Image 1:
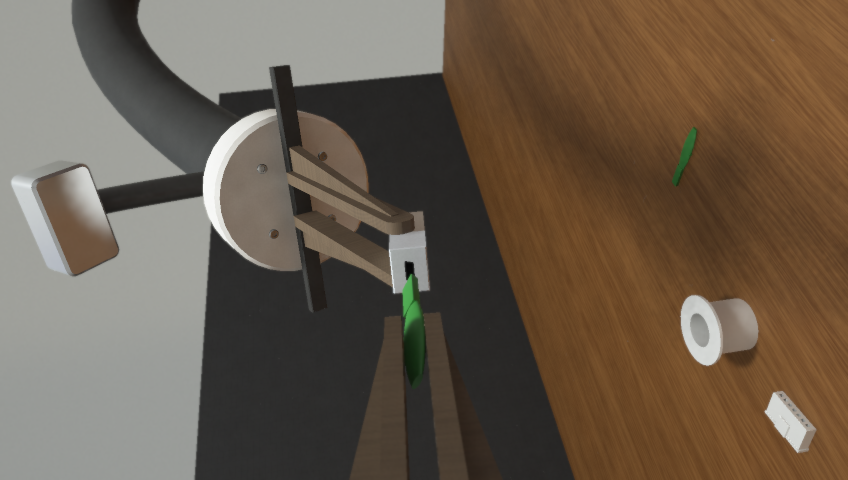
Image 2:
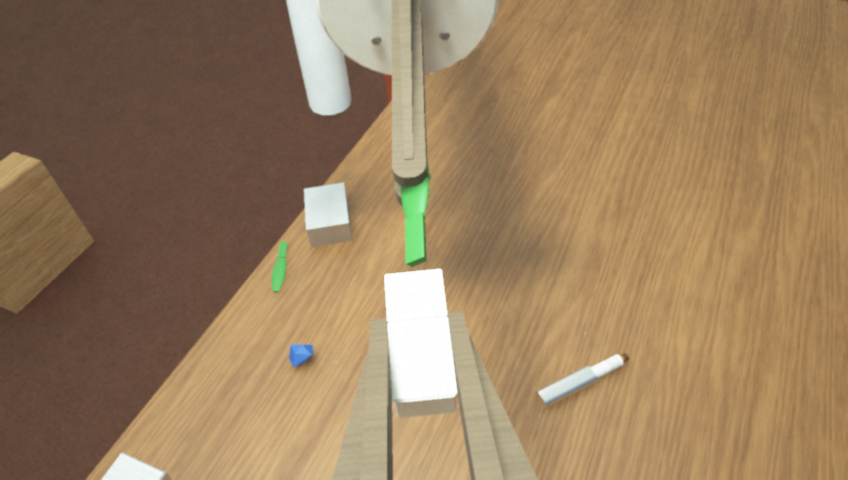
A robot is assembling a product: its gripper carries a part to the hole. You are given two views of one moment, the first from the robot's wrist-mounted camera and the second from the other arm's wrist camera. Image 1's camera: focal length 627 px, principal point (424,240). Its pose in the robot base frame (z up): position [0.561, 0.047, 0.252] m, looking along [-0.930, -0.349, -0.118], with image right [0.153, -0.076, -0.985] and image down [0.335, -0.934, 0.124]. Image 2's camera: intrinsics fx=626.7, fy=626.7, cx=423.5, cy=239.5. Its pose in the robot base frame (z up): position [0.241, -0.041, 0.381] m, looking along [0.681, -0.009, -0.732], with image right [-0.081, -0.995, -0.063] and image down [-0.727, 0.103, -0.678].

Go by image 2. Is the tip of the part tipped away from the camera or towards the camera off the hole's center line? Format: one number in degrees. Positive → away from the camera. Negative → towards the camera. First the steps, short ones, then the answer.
Tip at (416,262)
30 mm back along its center line: (415,190)
If it were straight, that would be at (409,189)
The difference has a component of 0.9 px away from the camera
At about 1.91 px/mm, that's 0.9 / 1.91 = 0.5 mm
Its back end leans asin(0.5 / 30) = 1° that way, so its tip points towards the camera
Answer: -1

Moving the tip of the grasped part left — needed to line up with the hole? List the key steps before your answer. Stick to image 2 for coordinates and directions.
Tip at (416,262), hole at (414,282)
Gap along the axis ≈ 7.4 mm
Pushed straight in, it lands at (418,282)
Its miss has a component of 4.8 px right
Scale that way ≈ 3.27 px/mm
Offset = 4.8 / 3.27 = 1.5 mm
Answer: yes

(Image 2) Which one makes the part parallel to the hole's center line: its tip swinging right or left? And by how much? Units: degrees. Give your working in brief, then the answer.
Tip at (416,262)
30 mm back along its center line: (415,190)
If it were straight, that would be at (409,189)
The difference has a component of 5.3 px right
At about 2.93 px/mm, that's 5.3 / 2.93 = 1.8 mm
Its back end leans asin(1.8 / 30) = 3° that way, so its tip points left
Answer: right, 3 degrees

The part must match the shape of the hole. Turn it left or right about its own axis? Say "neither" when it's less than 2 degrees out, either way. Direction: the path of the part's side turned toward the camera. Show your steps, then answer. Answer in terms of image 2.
Across its tip, its midline runs from (408,265) to (425,258)
Matched to the hole, that would run from (406,262) to (427,261)
So it's rolled about 31° left
Answer: right
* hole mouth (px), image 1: (409,270)
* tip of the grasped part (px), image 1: (410,283)
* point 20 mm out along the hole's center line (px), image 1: (410,295)
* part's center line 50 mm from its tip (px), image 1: (416,372)
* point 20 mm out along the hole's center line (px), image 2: (409,230)
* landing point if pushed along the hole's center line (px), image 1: (410,274)

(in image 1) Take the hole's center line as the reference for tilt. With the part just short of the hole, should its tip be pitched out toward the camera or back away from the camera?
Back away from the camera
